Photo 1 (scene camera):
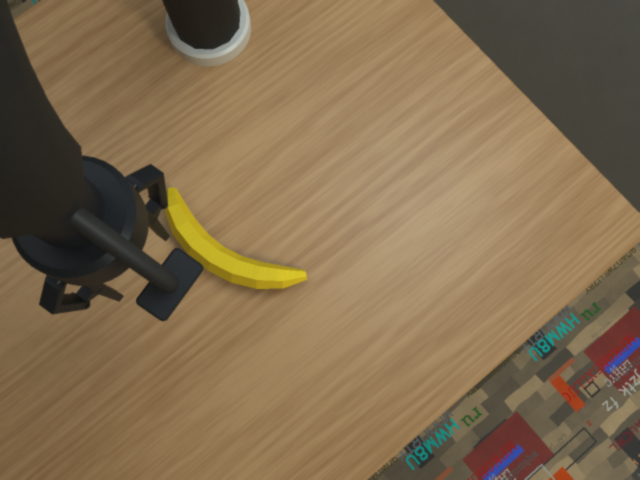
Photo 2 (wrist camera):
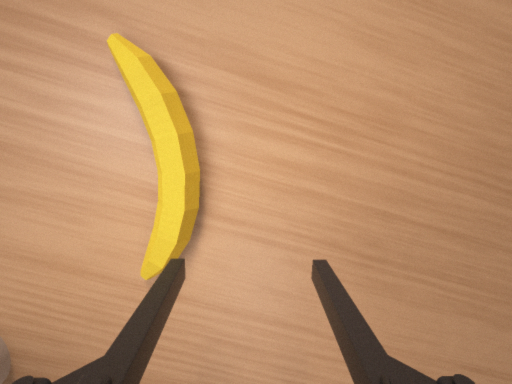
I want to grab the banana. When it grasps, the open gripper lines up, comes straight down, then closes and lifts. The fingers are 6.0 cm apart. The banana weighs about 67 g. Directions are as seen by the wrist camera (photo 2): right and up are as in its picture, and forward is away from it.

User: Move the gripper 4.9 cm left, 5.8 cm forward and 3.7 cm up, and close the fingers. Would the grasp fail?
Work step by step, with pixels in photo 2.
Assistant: Open fingertips: [138, 190] and [224, 191]
Their height above the table: 0.9 cm
Way in: clear.
The fingers overlap it by 1.6 cm from their tips.
Width at the pads: 2.8 cm
Once gripped, the pads press on it head-on.
Weight: about 67 g
Center of mass: [166, 171], 1.6 cm horizontally from the middle of where it's gripped
The pads can hold that.
Answer: No.

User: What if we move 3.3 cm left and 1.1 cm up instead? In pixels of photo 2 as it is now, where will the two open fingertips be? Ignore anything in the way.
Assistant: [115, 244] and [243, 245]

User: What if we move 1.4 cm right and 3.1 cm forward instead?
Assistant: [223, 252] and [323, 253]

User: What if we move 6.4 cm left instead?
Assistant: [49, 268] and [177, 269]
